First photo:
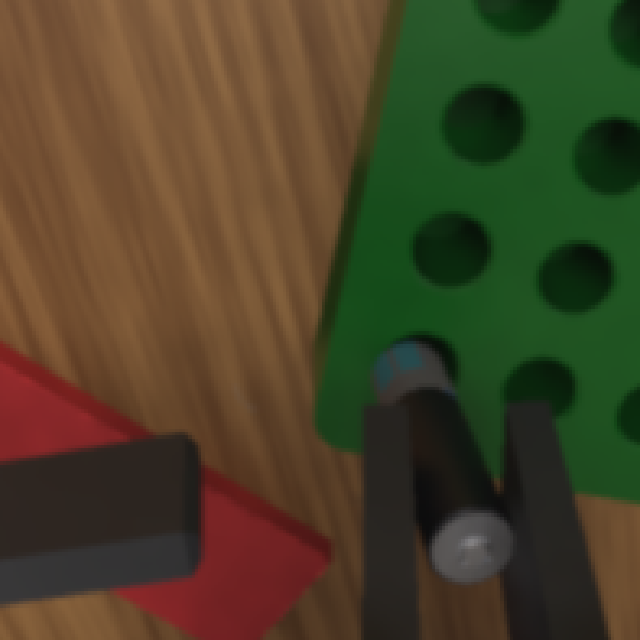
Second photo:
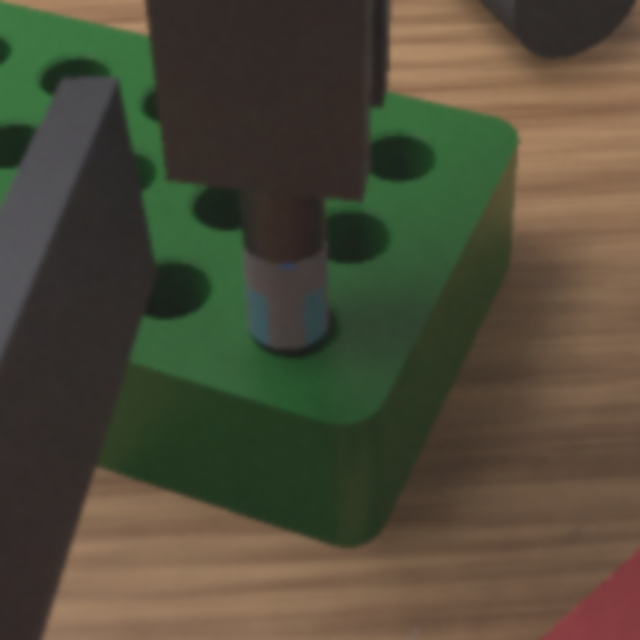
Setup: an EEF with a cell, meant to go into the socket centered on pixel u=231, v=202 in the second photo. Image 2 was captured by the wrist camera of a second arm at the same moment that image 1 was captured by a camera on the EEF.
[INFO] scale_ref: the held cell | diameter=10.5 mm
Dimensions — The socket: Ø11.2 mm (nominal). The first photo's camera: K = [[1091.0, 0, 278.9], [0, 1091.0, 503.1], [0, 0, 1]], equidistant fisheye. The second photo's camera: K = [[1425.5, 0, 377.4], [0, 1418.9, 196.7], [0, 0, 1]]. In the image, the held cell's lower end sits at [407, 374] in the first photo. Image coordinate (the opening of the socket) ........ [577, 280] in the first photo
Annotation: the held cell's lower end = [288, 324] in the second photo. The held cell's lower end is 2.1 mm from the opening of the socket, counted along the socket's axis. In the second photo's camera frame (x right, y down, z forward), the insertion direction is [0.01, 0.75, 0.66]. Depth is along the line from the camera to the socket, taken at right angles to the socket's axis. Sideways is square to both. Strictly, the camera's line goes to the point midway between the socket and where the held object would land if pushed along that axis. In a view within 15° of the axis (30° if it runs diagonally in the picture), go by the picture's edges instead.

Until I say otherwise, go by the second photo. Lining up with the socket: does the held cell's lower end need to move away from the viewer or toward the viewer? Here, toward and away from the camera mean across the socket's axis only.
away
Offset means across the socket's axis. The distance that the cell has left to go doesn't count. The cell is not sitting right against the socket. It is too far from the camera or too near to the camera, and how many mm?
Too near to the camera, by 27.6 mm.
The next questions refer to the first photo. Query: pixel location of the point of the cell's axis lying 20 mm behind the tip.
[433, 442]
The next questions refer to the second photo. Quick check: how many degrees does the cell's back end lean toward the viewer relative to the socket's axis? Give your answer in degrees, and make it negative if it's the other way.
-5
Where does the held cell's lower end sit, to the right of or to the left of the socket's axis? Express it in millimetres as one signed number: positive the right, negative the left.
+6.3
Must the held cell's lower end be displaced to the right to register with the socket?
no
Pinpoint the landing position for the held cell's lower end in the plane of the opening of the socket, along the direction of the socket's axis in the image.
[289, 334]
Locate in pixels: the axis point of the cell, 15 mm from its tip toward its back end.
[284, 232]
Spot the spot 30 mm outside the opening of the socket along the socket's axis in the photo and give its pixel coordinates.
[213, 32]
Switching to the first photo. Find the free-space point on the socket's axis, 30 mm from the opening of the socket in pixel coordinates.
[629, 374]
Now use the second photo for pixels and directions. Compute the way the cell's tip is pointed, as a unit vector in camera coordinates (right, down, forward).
[0.00, 0.81, 0.59]
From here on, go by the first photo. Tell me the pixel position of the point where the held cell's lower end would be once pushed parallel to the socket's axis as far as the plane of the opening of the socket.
[406, 368]
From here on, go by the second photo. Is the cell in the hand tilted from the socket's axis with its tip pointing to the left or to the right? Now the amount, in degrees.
left, 1 deg
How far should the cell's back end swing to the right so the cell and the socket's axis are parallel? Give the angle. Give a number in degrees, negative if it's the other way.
-1
